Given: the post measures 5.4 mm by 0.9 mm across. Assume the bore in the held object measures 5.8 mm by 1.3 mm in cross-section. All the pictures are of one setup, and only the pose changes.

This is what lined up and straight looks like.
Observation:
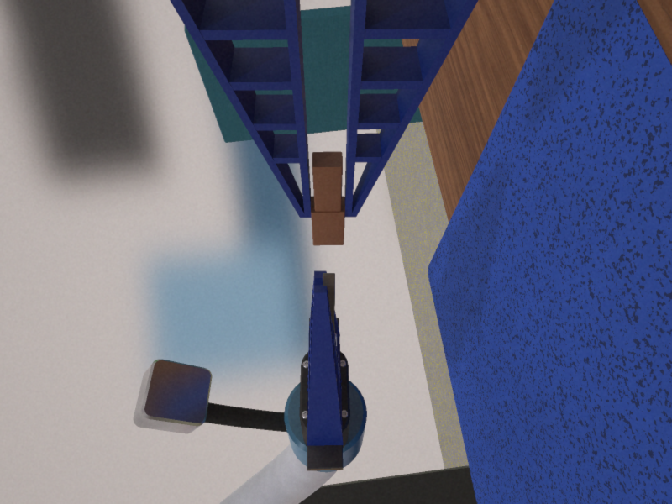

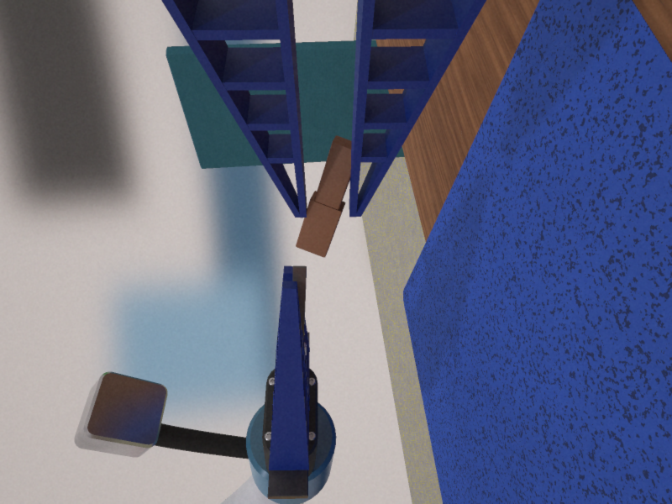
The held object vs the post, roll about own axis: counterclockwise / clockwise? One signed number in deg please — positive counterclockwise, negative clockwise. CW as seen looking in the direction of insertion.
-17
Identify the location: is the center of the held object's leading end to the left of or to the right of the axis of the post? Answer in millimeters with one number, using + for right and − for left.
4
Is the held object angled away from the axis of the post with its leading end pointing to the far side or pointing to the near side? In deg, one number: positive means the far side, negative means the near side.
-15
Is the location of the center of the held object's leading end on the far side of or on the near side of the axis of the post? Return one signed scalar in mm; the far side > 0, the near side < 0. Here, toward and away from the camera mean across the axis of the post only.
0
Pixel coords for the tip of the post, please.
x=299, y=266
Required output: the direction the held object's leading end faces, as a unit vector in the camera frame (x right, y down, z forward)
[-0.29, 0.75, 0.59]

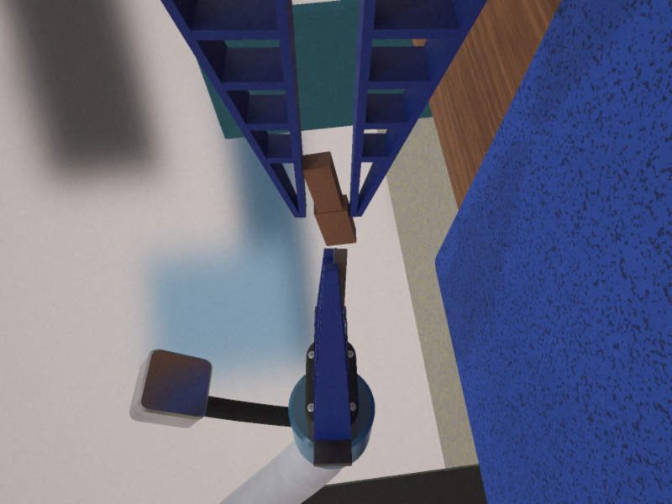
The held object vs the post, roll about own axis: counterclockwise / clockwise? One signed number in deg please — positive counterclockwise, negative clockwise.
0
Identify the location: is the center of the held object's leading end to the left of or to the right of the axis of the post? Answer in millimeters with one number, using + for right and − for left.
0
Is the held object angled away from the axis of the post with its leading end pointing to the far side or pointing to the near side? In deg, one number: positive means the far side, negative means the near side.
1
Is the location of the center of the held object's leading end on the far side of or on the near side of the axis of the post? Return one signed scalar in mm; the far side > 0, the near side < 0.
0
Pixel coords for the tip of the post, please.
x=340, y=249
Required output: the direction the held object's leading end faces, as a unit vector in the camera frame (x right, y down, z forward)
[0.19, 0.51, 0.84]

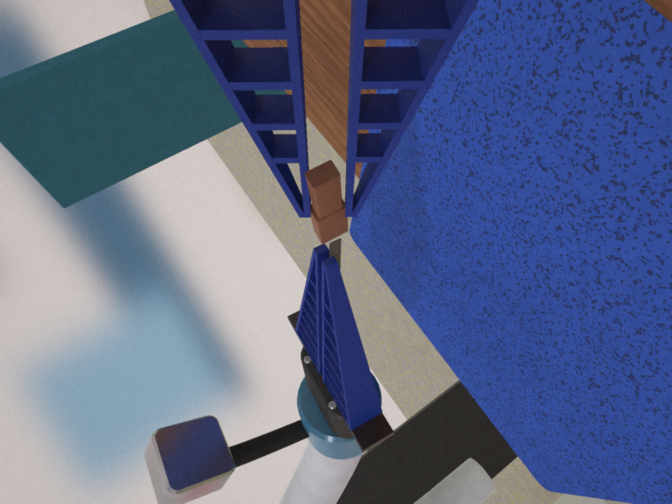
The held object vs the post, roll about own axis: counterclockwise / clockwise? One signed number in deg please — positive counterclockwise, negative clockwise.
-1
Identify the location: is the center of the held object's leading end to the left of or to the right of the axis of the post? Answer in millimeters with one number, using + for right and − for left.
-2
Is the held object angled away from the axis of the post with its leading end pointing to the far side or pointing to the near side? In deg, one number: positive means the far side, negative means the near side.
11
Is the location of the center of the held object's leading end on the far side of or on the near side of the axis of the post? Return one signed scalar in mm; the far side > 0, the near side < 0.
-4
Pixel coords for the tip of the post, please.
x=335, y=241
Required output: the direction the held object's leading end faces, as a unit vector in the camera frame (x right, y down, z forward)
[0.05, 0.35, 0.94]

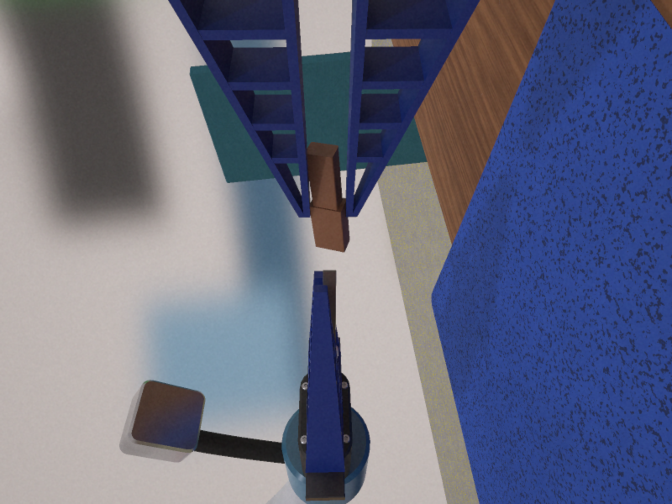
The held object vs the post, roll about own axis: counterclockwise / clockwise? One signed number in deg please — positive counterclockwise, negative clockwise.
-20
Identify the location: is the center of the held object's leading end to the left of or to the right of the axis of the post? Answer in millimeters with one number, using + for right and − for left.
1
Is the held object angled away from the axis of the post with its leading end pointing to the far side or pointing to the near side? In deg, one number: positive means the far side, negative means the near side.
-4
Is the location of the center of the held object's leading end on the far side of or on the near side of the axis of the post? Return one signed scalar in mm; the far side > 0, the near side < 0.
0
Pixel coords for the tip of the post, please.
x=329, y=270
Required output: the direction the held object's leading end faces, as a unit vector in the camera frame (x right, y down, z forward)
[0.07, 0.65, 0.76]

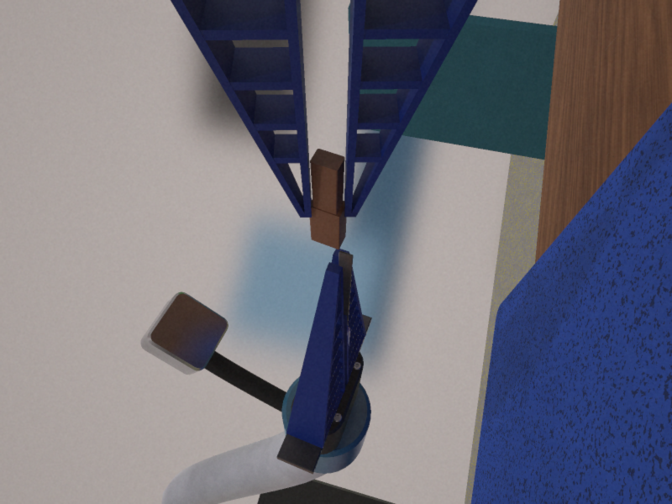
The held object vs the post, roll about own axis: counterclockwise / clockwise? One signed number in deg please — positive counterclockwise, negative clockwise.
-2
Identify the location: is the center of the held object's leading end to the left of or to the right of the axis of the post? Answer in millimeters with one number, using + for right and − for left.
-7
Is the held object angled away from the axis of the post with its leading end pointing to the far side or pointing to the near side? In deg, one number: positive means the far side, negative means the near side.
0
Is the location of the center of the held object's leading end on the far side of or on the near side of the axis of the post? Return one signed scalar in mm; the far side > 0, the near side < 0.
6
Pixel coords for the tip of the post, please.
x=346, y=253
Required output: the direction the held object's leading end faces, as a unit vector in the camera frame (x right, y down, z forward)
[-0.01, 0.52, 0.85]

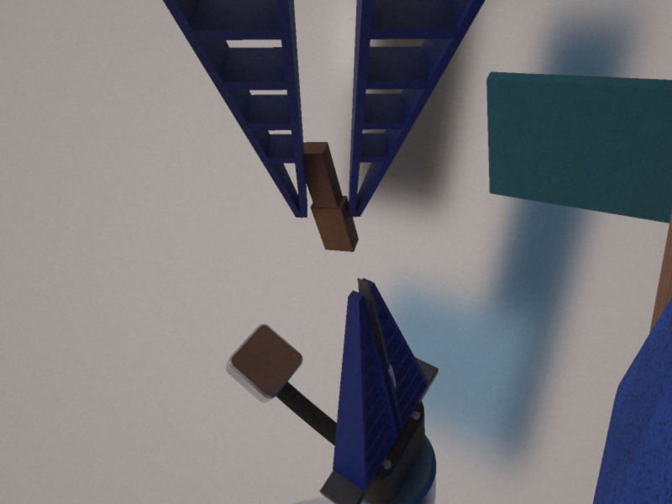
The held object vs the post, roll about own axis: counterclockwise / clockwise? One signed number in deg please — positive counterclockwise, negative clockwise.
17
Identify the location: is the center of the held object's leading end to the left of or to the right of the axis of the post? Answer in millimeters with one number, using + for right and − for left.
-4
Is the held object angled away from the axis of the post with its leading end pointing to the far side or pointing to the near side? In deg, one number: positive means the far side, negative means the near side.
-4
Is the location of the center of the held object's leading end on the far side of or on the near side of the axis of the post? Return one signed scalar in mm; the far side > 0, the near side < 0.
4
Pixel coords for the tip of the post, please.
x=362, y=280
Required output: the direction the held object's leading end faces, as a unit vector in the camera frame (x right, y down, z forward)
[0.23, 0.68, 0.69]

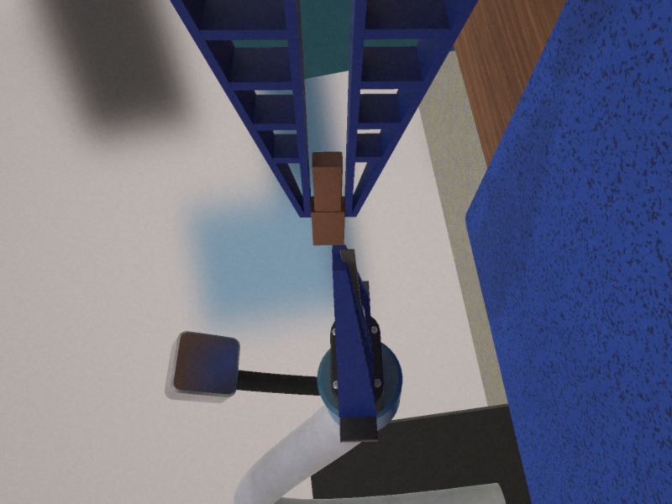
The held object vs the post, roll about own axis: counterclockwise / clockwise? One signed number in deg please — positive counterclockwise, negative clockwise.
0
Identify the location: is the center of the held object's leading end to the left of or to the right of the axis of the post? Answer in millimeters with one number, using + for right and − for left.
-6
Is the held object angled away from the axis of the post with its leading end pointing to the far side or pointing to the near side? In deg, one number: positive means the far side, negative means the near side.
-6
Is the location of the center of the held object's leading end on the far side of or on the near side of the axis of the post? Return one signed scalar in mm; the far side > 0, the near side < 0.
5
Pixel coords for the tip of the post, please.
x=347, y=250
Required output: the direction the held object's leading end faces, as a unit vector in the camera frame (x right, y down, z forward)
[-0.01, 0.52, 0.85]
